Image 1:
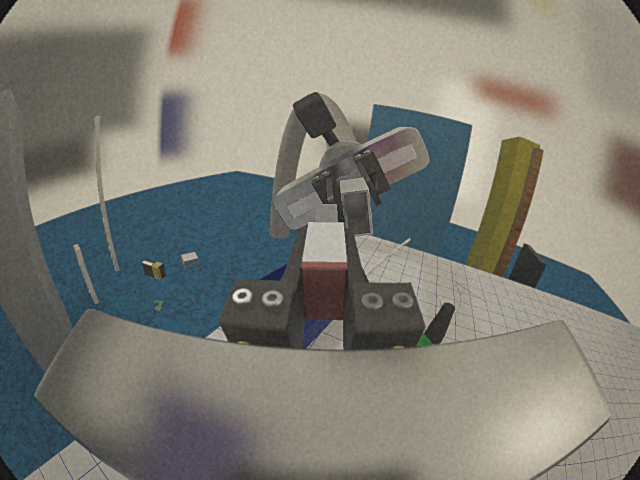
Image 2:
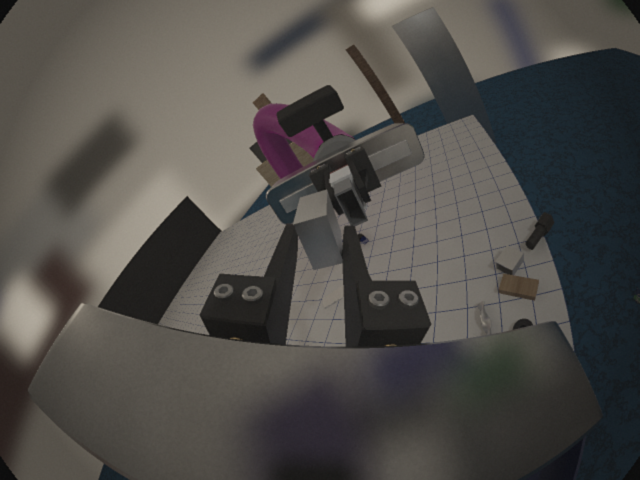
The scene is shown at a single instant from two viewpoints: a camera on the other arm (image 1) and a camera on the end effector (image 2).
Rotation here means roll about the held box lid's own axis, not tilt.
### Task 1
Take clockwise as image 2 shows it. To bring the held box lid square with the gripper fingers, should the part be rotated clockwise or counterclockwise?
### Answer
Clockwise
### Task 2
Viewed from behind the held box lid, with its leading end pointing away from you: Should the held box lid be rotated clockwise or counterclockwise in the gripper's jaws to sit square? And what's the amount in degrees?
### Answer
Clockwise, 19.6 deg
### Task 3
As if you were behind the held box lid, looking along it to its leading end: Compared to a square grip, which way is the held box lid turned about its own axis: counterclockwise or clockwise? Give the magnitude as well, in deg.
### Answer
Counterclockwise, 19.6 deg
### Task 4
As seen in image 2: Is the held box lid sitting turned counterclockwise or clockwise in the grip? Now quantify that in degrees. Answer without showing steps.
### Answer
Counterclockwise, 19.6 deg
